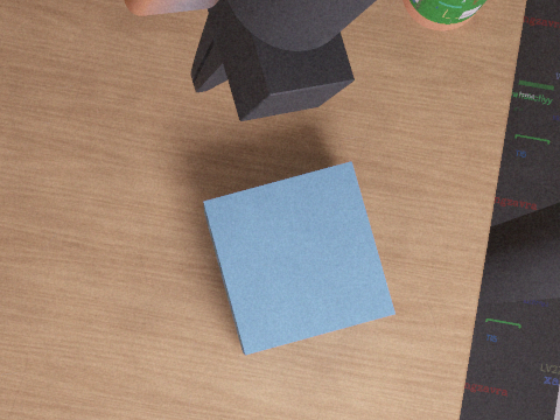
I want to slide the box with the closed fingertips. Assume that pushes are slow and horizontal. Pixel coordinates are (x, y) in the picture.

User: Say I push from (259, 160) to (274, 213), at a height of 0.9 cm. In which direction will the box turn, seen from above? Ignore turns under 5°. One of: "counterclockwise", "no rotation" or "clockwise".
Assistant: no rotation
